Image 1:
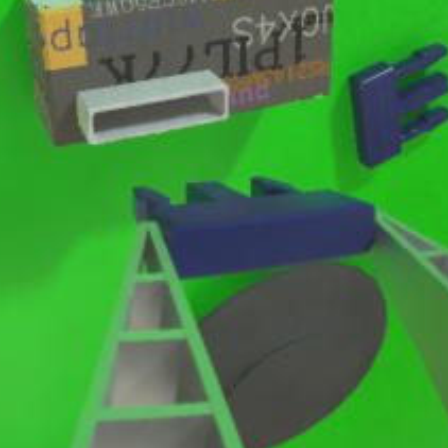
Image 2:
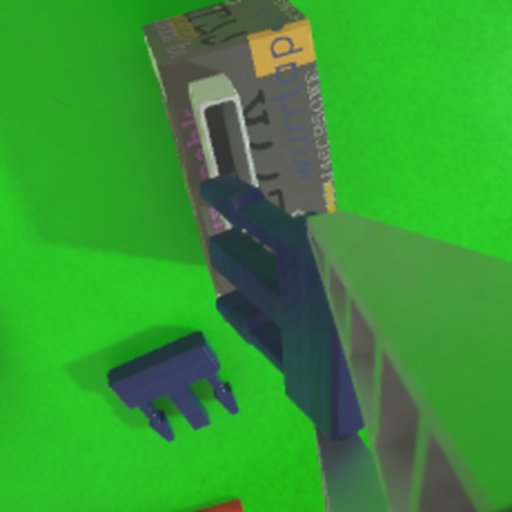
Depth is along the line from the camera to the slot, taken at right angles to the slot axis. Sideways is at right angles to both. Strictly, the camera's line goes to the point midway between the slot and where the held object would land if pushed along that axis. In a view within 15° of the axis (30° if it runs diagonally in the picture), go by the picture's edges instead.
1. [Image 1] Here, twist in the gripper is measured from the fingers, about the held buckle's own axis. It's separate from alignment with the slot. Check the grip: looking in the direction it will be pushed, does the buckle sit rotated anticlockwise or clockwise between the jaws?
It sits rotated anticlockwise between the jaws.
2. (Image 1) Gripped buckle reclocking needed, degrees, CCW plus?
-2°
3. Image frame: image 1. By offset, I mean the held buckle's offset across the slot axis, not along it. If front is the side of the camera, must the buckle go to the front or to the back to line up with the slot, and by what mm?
To the front, 8 mm.
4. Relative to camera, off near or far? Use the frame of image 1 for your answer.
Far
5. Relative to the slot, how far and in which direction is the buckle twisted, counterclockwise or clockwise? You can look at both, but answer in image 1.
It's twisted 6° clockwise.
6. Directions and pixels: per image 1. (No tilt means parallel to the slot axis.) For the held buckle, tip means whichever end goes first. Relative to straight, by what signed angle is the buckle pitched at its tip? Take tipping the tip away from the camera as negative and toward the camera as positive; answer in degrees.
-18°
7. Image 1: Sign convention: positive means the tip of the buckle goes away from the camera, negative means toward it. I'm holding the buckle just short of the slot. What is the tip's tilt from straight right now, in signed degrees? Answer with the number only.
18
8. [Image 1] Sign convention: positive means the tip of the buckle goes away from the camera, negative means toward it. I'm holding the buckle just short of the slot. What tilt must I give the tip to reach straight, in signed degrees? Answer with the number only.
-18
